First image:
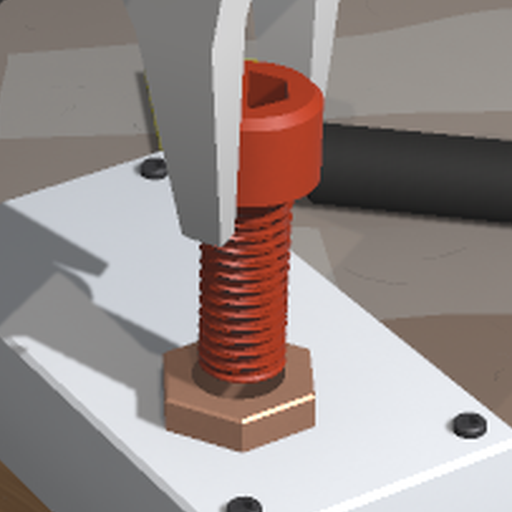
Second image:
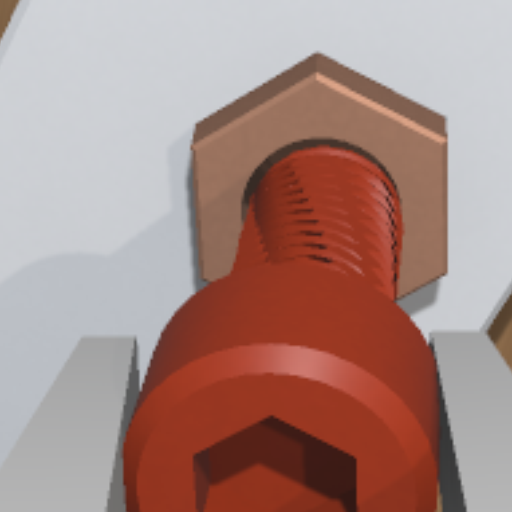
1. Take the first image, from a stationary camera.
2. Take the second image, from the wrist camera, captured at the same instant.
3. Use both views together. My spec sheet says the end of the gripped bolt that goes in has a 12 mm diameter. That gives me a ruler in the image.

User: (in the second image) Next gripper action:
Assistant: Swing the gripped bolt's tail end 3 deg right, pivoting on its tip. Move the gripped bolt 1 mm away from the camera. Then guide it straight in.
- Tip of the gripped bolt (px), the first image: (241, 362)
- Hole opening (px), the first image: (238, 372)
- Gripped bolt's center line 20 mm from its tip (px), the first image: (245, 229)
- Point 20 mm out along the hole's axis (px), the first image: (238, 244)
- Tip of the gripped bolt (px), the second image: (326, 215)
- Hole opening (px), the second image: (321, 212)
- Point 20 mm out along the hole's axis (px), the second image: (315, 331)
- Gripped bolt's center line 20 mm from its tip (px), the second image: (304, 336)
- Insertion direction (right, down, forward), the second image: [0.05, -0.45, 0.89]
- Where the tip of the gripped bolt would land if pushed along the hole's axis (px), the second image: (327, 204)
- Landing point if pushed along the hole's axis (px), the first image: (241, 376)

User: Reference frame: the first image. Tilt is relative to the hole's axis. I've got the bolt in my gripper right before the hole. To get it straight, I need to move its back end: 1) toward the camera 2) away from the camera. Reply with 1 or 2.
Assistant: 1

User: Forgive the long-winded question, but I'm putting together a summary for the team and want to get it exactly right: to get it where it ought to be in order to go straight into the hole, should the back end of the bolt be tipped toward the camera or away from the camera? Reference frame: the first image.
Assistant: Toward

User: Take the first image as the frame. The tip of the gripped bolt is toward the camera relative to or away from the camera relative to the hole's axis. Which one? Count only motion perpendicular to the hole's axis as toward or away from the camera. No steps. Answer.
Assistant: Toward
